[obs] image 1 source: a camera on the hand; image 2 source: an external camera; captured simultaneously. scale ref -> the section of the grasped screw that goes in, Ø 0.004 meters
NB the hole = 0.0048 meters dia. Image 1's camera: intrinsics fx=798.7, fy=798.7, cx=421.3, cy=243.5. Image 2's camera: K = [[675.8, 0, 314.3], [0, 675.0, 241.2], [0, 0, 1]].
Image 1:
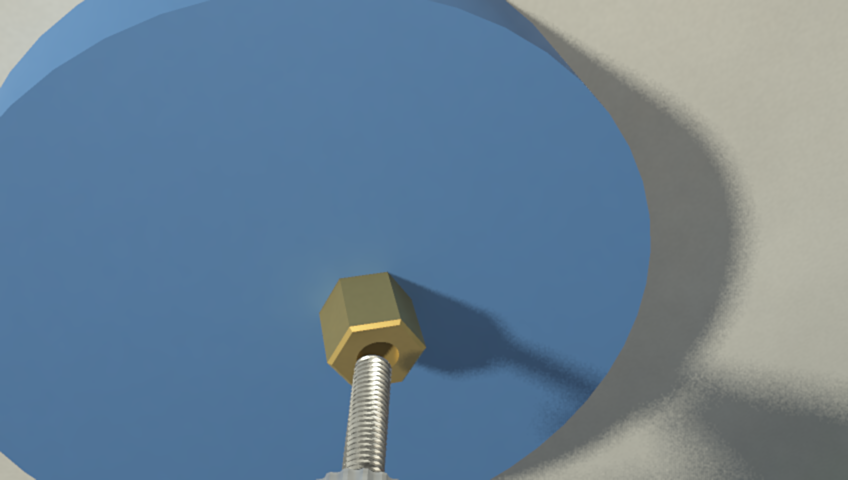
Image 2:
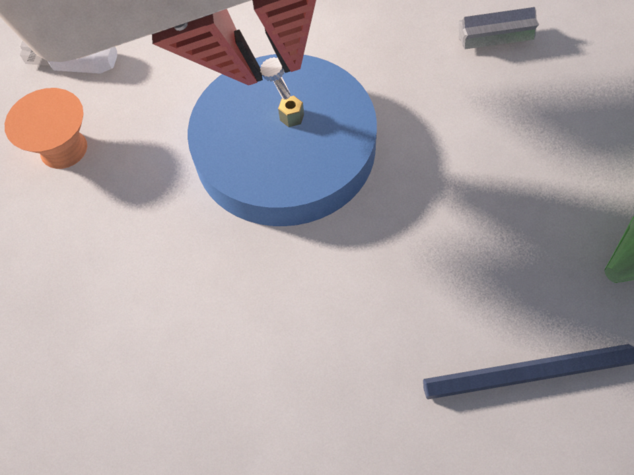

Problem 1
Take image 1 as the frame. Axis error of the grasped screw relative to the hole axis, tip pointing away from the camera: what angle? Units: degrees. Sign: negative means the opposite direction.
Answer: 3
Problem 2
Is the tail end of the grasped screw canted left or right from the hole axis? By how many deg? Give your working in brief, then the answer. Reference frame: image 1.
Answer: Tip at (373, 367)
10 mm back along its center line: (365, 443)
If it were straight, that would be at (390, 442)
The difference has a component of 23.6 px left
At about 10.58 px/mm, that's 23.6 / 10.58 = 2.2 mm
Its tail end leans asin(2.2 / 10) = 13° that way, so its tip points right
So: left, 13°
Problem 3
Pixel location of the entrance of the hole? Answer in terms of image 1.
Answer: (377, 357)
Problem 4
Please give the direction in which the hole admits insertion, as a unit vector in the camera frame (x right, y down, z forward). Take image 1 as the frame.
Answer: [-0.21, -0.59, 0.78]
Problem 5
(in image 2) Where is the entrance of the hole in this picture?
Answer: (290, 104)
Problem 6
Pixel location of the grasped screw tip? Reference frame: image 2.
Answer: (286, 96)
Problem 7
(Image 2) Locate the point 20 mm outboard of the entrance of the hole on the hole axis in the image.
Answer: (286, 73)
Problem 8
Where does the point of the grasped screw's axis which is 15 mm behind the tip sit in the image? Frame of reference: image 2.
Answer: (275, 74)
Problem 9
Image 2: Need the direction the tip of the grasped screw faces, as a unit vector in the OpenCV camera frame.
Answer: [0.27, 0.40, 0.88]
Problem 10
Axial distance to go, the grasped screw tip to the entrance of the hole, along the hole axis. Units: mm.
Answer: 3.6 mm
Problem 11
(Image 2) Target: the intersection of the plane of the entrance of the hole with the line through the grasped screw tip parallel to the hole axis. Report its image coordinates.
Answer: (286, 101)
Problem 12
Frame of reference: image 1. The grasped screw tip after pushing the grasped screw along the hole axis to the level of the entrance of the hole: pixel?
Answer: (367, 344)
